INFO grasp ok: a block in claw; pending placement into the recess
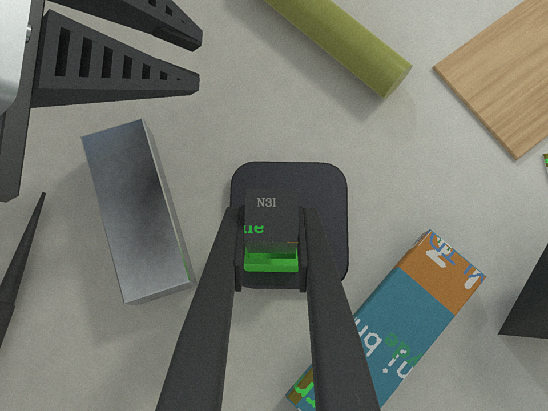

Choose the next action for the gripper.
It's lined up and straight, so guide it straight in.
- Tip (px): (272, 230)
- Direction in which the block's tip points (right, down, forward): [0.00, 0.23, 0.97]
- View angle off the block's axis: 11°
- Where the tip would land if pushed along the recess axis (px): (271, 235)
